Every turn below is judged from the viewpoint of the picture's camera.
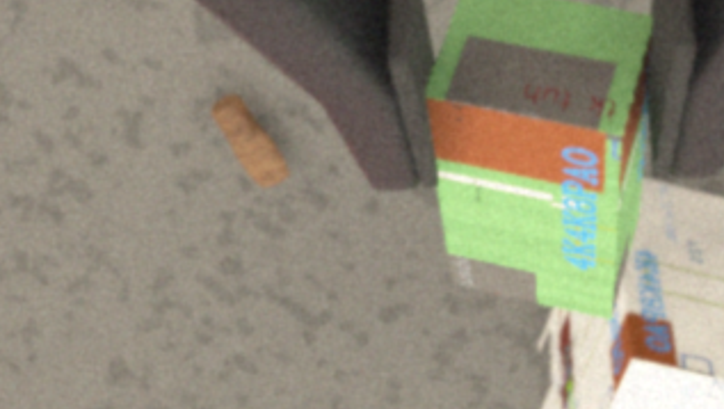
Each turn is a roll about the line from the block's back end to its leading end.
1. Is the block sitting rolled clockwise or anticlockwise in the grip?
Clockwise

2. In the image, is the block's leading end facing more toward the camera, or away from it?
Away

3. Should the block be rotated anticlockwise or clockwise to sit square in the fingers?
Anticlockwise
